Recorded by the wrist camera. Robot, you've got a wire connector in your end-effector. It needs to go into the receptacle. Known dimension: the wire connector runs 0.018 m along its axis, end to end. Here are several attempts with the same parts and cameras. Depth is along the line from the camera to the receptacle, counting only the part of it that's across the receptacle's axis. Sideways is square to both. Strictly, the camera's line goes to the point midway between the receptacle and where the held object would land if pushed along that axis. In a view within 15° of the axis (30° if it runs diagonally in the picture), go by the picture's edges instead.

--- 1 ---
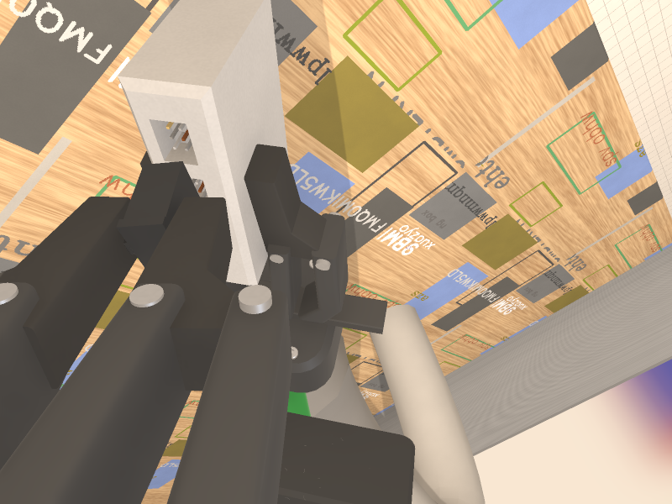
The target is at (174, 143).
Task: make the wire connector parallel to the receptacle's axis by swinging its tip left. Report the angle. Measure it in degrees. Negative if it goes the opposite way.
-9

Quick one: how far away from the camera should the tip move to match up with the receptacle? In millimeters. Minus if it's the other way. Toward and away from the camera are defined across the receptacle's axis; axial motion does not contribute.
3

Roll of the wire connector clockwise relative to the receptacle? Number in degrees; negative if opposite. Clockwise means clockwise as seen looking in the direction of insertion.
-7

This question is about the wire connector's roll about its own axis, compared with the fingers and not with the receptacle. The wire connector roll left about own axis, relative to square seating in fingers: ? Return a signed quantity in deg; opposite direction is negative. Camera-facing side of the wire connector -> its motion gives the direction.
7
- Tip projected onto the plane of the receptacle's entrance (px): (195, 146)
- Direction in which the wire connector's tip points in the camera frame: [0.02, -0.78, 0.62]
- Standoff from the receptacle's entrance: 12 mm

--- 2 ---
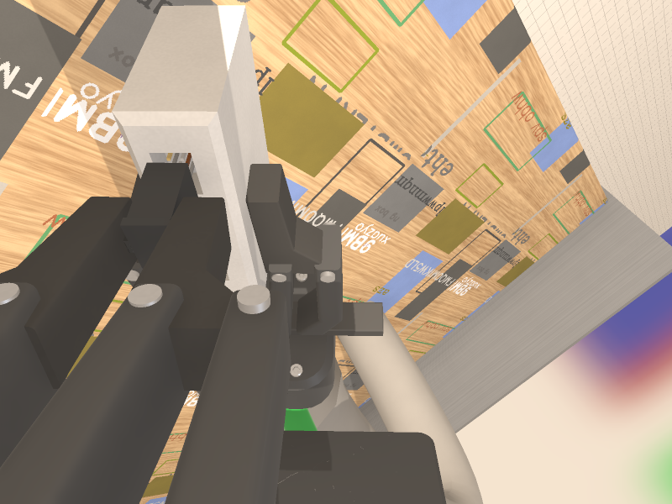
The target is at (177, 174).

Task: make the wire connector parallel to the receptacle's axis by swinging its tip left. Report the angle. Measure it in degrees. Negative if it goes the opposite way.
0

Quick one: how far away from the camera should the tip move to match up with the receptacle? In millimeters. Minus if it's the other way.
0

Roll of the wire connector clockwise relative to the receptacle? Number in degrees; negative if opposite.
0

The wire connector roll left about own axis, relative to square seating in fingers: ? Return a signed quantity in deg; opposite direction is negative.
0
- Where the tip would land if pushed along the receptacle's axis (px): (177, 174)
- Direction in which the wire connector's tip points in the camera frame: [0.02, -0.78, 0.62]
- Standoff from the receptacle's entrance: 3 mm

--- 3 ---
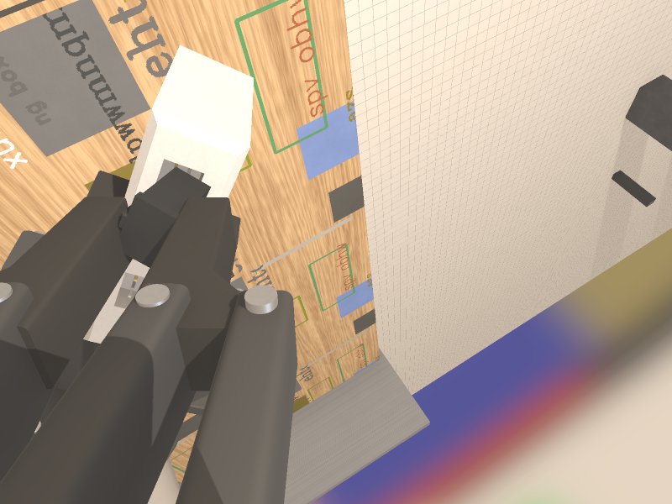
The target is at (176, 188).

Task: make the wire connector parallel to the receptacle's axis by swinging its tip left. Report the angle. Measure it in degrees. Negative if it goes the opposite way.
17

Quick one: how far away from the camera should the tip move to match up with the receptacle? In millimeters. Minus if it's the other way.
-1

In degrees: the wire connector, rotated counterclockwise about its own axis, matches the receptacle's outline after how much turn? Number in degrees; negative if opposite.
2

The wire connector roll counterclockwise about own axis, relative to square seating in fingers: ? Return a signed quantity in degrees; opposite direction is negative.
-30
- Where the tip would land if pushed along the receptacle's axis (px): (185, 194)
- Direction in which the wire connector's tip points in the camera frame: [0.15, -0.48, 0.86]
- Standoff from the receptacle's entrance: 1 mm

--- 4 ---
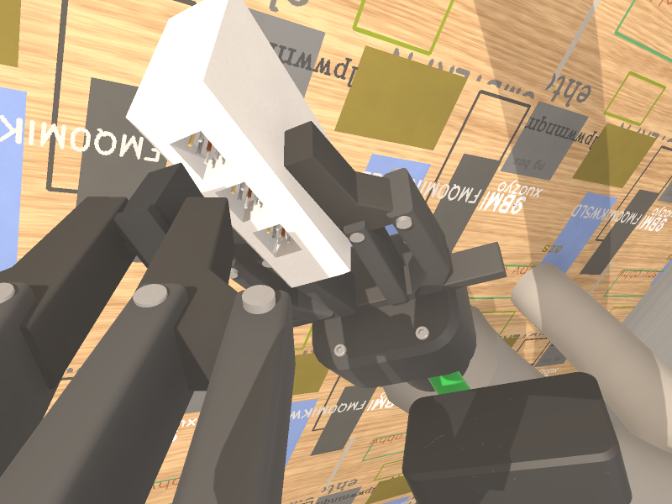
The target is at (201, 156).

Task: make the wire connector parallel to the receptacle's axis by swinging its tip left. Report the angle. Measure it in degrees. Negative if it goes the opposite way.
9

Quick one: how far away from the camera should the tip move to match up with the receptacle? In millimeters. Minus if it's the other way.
-1

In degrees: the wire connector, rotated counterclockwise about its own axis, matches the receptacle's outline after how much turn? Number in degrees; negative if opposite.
4

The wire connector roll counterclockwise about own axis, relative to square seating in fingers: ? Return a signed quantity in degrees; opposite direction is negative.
21
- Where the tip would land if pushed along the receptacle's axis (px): (189, 157)
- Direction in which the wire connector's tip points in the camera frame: [0.11, -0.65, 0.75]
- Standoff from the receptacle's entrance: 11 mm

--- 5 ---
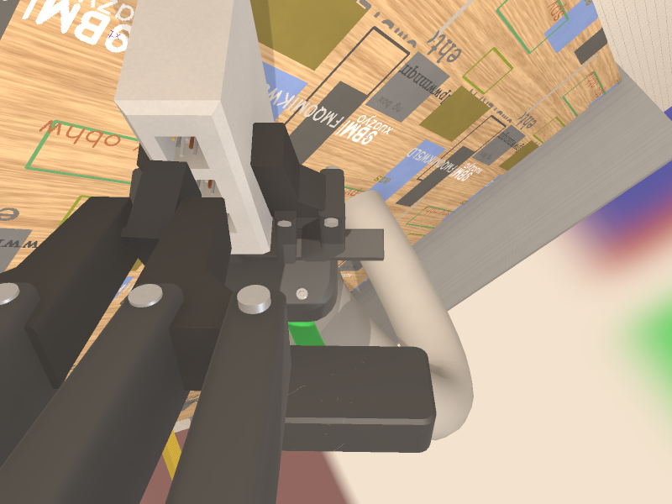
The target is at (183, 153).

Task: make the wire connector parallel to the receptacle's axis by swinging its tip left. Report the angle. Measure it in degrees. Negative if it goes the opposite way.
4

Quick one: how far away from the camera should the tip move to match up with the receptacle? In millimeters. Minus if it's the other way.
2

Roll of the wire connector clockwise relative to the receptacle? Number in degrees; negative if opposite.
0

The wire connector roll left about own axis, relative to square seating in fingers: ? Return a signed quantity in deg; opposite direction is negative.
0
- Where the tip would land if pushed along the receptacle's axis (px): (180, 147)
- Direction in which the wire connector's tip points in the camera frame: [0.07, -0.89, 0.44]
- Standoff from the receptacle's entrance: 8 mm

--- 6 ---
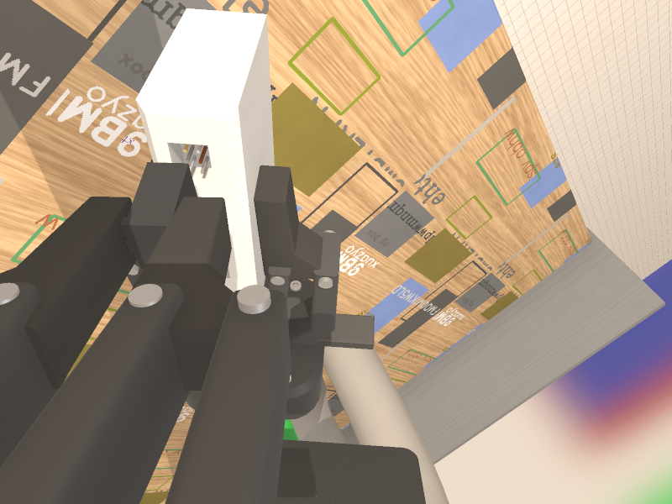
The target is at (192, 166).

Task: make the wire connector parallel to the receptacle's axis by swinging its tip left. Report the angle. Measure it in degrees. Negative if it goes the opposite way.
-3

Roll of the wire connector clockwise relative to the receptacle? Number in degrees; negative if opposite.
-2

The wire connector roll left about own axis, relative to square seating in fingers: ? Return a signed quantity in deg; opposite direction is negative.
-2
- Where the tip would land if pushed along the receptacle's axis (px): (182, 163)
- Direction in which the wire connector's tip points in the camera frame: [0.02, -0.78, 0.62]
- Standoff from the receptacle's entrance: 7 mm

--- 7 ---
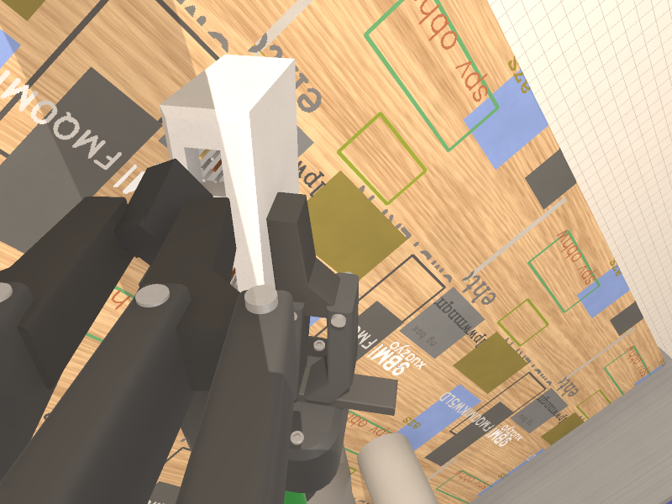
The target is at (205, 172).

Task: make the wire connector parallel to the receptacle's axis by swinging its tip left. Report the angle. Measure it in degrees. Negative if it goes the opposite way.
-12

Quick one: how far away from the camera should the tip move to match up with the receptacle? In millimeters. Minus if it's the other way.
3

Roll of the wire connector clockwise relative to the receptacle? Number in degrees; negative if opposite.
-27

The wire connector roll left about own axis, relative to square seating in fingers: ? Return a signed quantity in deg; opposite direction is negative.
29
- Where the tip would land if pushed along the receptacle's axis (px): (202, 157)
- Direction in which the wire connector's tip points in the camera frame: [0.18, -0.81, 0.55]
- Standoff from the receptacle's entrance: 12 mm

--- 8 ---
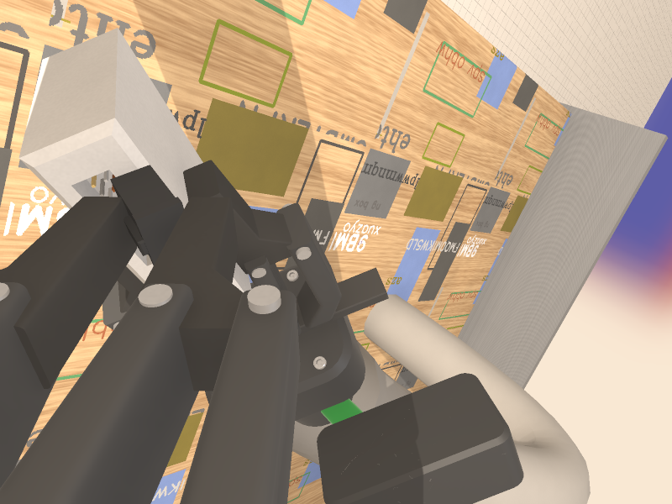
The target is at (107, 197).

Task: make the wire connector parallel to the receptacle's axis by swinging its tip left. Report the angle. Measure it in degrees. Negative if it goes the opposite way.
-16

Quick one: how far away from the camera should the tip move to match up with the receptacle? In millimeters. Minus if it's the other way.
4

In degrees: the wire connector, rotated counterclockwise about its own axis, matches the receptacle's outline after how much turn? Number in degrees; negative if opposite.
15

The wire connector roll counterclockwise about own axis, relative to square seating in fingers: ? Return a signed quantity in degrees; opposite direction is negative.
3
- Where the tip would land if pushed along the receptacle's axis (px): (138, 186)
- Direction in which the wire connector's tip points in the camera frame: [-0.56, -0.54, 0.63]
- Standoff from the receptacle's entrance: 3 mm
